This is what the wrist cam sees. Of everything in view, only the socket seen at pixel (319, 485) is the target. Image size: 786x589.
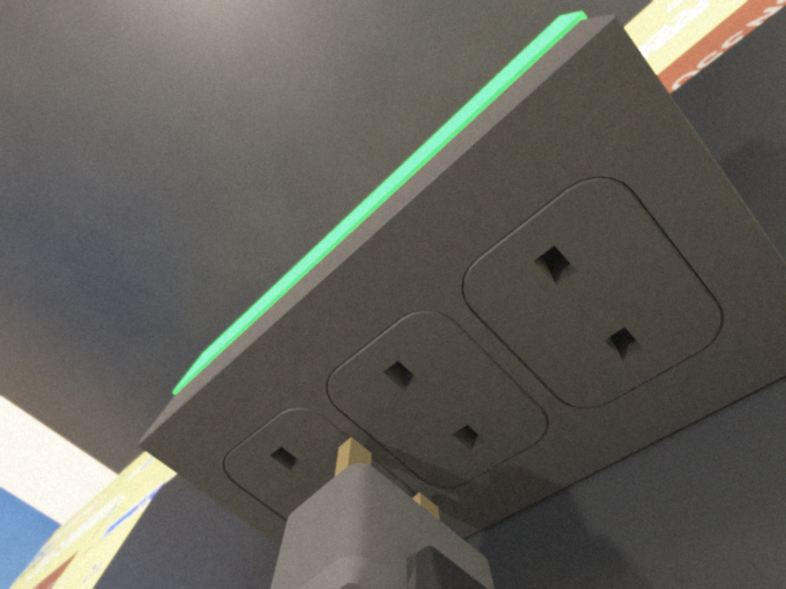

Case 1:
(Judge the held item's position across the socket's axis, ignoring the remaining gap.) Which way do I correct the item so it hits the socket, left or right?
left
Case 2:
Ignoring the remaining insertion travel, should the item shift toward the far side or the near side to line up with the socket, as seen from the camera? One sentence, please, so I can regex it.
It should shift toward the far side.
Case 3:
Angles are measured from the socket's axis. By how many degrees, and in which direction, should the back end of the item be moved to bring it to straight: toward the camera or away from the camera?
8°, away from the camera
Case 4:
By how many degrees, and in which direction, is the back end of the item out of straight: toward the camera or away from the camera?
8°, toward the camera
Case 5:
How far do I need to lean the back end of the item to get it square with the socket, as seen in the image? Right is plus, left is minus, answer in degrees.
-5°
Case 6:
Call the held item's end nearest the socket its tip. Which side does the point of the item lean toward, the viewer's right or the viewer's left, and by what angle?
The viewer's left, 5°
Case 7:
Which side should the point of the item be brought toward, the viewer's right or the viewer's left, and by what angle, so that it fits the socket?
The viewer's right, 5°
